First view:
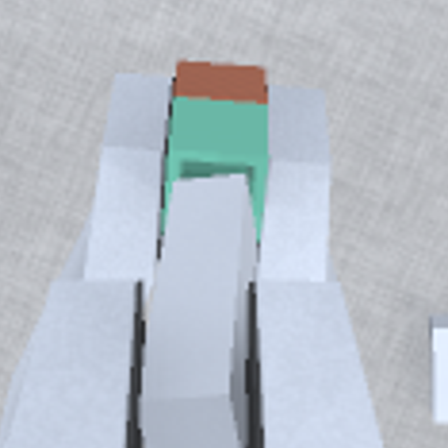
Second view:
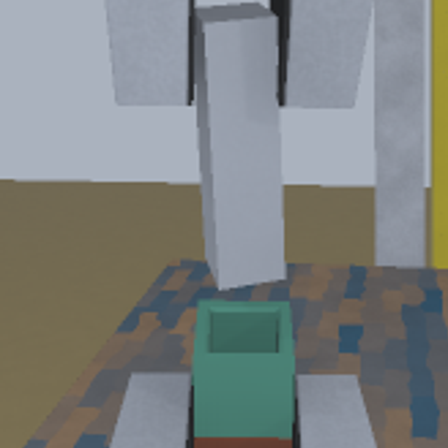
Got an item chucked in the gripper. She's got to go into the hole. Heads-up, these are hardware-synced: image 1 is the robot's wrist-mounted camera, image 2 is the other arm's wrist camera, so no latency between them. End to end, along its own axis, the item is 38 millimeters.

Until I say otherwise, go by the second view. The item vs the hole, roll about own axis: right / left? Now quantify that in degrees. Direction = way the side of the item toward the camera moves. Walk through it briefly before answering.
Across its leading end, its midline runs from [212, 273] to [275, 262]
Matched to the hole, that would run from [211, 268] to [277, 266]
So it's rolled about 14° right
Final answer: 14° right
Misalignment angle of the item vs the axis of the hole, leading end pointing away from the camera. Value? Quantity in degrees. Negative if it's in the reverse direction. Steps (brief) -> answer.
Leading end at [244, 267]
30 mm back along its center line: [234, 70]
If it were straight, that would be at [245, 73]
The difference has a component of 2.6 px farther from the camera
At about 2.42 px/mm, that's 2.6 / 2.42 = 1.1 mm
Its rear end leans asin(1.1 / 30) = 2° that way, so its leading end points closer to the camera
Final answer: -2
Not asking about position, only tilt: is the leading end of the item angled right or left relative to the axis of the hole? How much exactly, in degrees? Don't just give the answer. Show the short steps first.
Leading end at [244, 267]
30 mm back along its center line: [234, 70]
If it were straight, that would be at [245, 73]
The difference has a component of 10.3 px left
At about 7.48 px/mm, that's 10.3 / 7.48 = 1.4 mm
Its rear end leans asin(1.4 / 30) = 3° that way, so its leading end points right
Final answer: 3° right
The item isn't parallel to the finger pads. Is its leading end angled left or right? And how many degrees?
4° right
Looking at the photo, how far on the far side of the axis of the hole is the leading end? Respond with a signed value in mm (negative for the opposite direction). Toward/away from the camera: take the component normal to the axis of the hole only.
+3.8
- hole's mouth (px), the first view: [214, 196]
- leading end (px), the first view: [215, 208]
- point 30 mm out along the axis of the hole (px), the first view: [208, 360]
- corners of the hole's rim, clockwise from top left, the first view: [181, 162], [253, 168], [246, 228], [177, 222]
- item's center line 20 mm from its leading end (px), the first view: [203, 313]
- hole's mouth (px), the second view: [243, 328]
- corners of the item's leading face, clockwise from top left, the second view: [205, 257], [267, 247], [285, 278], [219, 290]
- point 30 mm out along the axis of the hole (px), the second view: [244, 137]
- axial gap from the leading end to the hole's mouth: 7.7 mm
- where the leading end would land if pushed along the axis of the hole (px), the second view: [244, 313]
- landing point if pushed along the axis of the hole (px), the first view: [216, 172]
